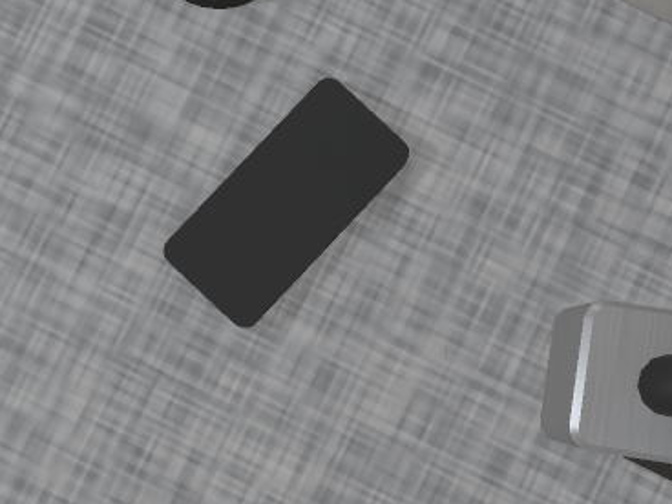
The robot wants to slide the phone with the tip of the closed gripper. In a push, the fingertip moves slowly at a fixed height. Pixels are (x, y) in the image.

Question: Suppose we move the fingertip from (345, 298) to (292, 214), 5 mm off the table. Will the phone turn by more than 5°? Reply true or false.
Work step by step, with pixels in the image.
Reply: In the image, it goes mostly up.
The center of mass is at (286, 203).
The push's line passes through the center of mass.
Pushing up, through the center of mass, slides it with almost no turn.
Answer: false
